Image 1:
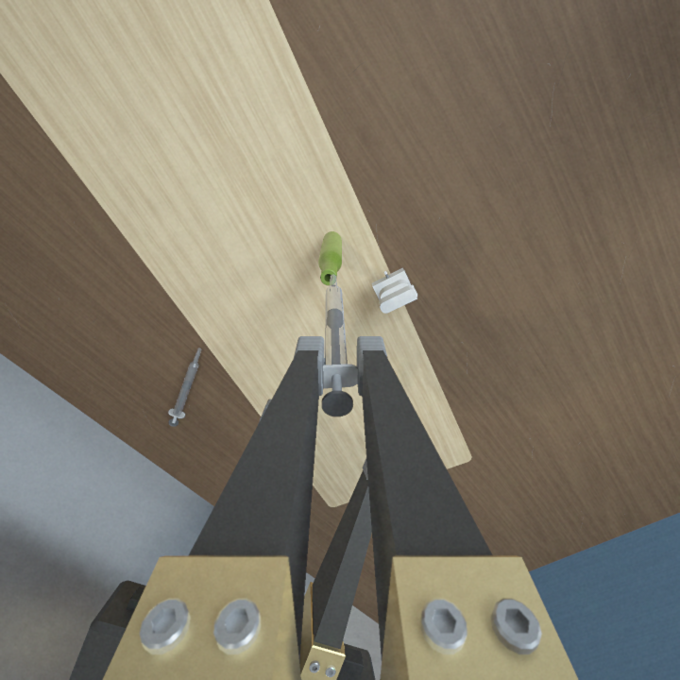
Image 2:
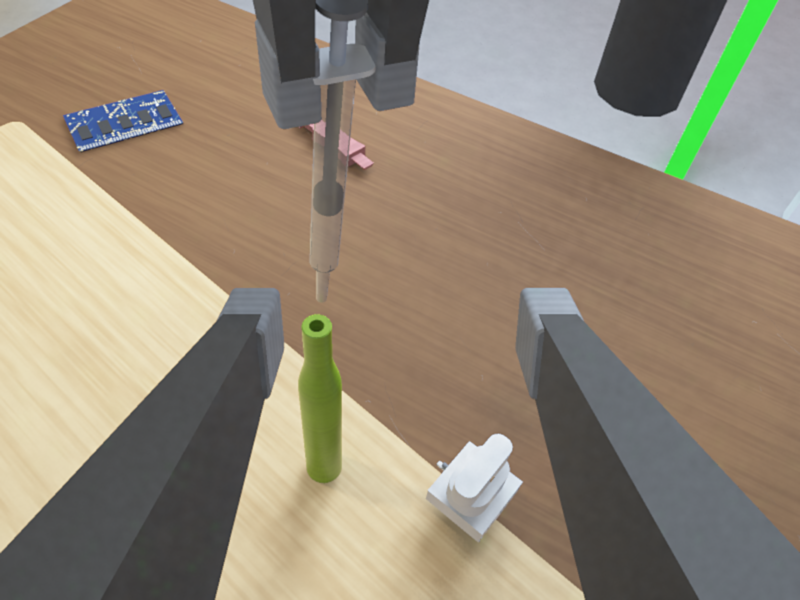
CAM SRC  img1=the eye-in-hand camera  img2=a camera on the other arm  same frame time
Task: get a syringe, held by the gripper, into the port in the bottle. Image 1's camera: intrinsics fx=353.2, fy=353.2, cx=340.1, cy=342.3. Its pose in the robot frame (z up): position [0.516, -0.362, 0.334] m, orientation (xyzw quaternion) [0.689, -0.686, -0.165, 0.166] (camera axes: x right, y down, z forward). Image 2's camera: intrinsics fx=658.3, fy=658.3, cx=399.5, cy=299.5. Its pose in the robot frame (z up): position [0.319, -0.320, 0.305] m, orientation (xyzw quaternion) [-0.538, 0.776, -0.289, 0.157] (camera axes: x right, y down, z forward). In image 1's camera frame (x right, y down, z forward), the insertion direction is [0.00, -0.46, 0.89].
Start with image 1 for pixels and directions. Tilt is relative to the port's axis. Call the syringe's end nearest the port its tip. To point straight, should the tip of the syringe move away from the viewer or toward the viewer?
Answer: away
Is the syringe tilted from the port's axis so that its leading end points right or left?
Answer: Left
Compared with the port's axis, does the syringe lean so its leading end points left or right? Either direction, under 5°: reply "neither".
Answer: neither
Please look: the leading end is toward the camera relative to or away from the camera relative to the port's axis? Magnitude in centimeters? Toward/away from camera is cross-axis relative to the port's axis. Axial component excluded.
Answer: 0.4 cm toward
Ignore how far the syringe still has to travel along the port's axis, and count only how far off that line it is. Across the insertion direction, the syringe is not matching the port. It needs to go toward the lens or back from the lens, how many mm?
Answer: Back from the lens, 4 mm.
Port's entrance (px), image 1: [328, 277]
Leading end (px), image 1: [333, 277]
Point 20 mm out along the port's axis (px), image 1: [327, 288]
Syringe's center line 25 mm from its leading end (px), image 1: [333, 295]
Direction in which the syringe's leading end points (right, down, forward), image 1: [-0.03, -0.55, 0.84]
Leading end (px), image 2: [321, 298]
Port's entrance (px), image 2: [316, 325]
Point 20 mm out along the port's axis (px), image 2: [314, 289]
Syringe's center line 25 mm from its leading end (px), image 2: [324, 254]
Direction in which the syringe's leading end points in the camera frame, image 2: [-0.13, 0.54, 0.83]
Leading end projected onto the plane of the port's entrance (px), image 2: [322, 315]
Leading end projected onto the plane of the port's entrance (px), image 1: [333, 272]
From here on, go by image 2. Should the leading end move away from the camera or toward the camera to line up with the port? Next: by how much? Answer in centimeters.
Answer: 0.4 cm toward
